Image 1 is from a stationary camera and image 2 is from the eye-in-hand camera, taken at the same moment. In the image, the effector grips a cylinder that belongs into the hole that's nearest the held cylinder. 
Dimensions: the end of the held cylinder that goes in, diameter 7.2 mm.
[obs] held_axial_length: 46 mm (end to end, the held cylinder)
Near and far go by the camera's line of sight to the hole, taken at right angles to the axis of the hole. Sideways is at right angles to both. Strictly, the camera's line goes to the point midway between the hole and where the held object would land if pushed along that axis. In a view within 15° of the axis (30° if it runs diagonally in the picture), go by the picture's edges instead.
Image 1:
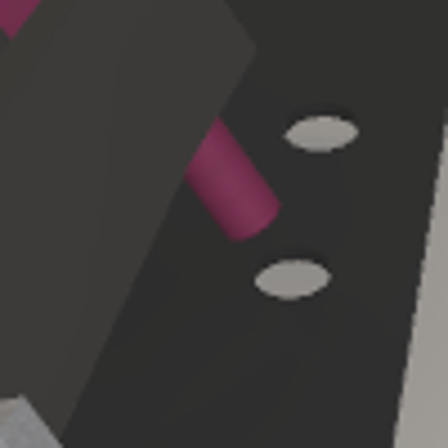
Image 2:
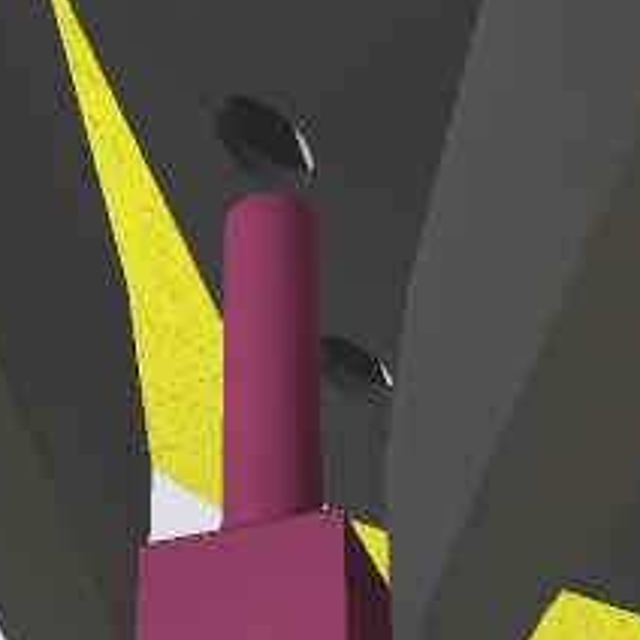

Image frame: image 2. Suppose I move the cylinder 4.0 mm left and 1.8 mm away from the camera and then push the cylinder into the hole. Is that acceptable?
No. Tilt the cylinder's back end 25.9° left and 17.3° away from the camera, pivoting on its tip. Then make that move, and guide it straight in.
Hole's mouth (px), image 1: x=291, y=271
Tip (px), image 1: x=254, y=221
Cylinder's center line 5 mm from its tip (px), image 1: x=231, y=189
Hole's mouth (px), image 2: x=262, y=143
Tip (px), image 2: x=272, y=222
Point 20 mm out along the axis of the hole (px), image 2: x=128, y=336
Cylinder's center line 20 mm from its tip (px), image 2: x=272, y=443
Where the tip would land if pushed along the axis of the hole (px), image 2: x=310, y=166
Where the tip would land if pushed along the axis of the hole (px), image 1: x=257, y=262
